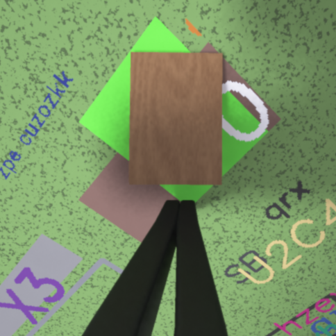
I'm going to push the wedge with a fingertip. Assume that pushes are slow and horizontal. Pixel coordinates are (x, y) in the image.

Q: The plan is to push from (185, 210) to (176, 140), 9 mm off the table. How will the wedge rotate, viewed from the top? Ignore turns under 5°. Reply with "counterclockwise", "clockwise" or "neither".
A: neither
